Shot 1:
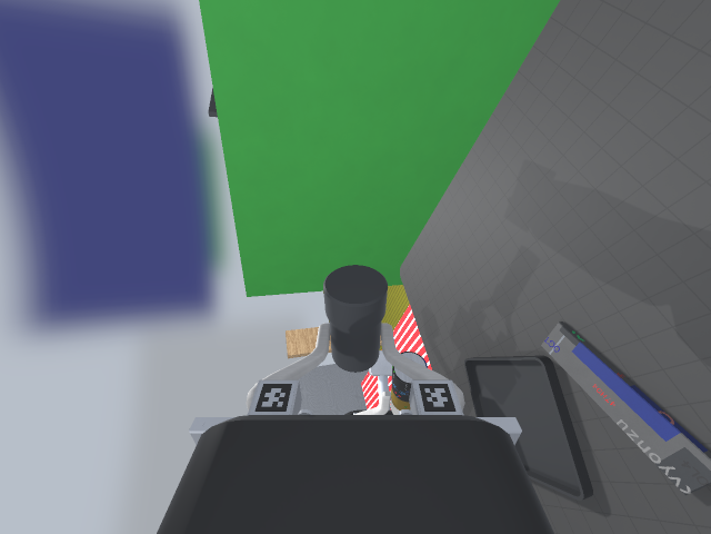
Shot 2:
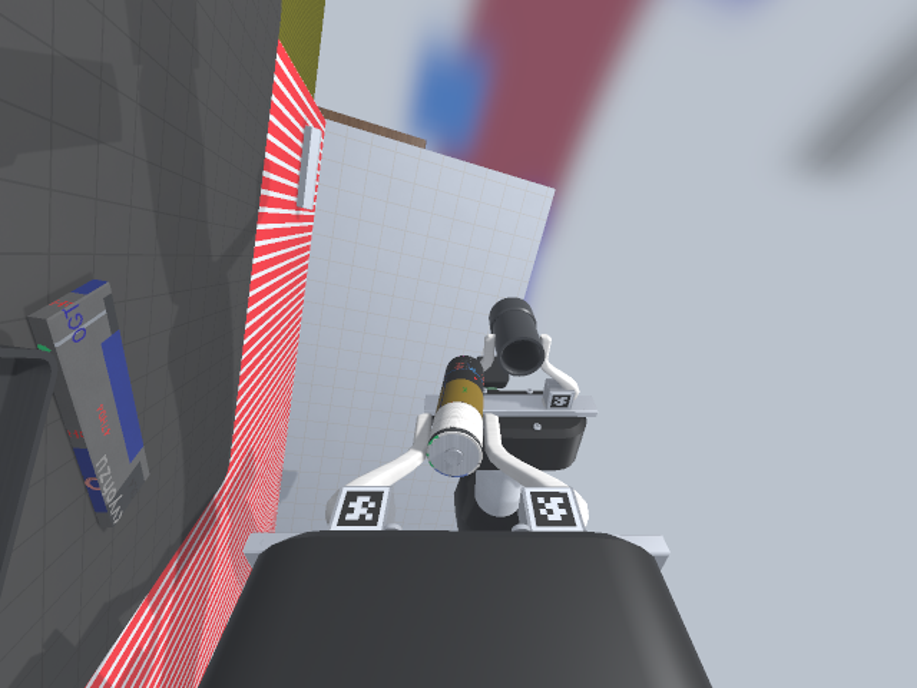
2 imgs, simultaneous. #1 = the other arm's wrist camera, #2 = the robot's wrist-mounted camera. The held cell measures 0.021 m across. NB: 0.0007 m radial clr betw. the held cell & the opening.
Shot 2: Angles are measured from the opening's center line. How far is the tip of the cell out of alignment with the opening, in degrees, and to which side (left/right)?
3 degrees, right
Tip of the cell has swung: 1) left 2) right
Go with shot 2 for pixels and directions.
2
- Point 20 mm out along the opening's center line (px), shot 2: (526, 378)
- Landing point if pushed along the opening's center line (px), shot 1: (412, 353)
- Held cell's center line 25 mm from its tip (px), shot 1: (407, 383)
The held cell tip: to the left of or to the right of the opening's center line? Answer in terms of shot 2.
Left
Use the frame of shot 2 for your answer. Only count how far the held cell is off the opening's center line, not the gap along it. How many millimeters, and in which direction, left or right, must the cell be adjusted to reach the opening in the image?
32 mm, right
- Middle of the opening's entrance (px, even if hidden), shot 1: (355, 351)
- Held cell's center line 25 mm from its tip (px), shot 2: (461, 395)
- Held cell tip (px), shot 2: (464, 372)
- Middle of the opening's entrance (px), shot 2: (521, 357)
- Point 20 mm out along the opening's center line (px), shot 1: (355, 371)
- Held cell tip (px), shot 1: (410, 367)
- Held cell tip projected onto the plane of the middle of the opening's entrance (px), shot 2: (464, 359)
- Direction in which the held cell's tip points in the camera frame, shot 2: [0.07, -0.37, 0.93]
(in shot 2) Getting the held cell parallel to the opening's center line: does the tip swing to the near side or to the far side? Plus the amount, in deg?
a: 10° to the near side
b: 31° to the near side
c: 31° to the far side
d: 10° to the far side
a
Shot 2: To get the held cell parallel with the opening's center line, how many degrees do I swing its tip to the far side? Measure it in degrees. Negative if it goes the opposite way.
-10
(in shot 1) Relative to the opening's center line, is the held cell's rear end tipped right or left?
Right
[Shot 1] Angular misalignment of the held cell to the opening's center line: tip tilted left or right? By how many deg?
Left, 3°
